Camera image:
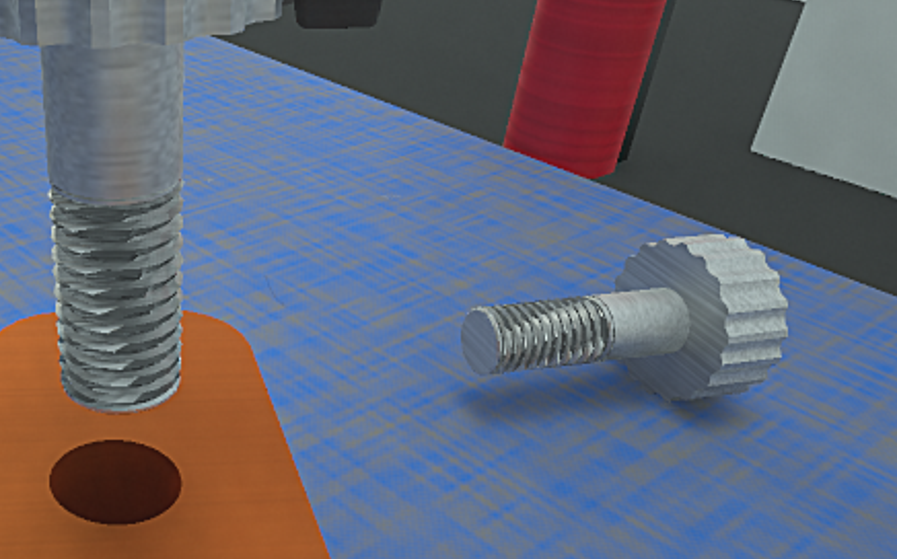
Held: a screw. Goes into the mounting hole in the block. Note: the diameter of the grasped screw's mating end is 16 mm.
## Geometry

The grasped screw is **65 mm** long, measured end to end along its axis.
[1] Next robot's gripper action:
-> Swing the screw's rear end 3° right, pivoting on its leading end. Move the screw 8 mm toward the camera. Then push it straight in.
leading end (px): (121, 381)
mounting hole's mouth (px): (115, 480)
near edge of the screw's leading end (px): (119, 414)
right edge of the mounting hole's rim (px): (181, 482)
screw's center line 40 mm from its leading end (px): (112, 80)
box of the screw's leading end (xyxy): [65, 352, 176, 414]
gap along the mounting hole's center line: 10 mm
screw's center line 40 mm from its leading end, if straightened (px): (131, 80)
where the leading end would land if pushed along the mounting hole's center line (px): (118, 443)
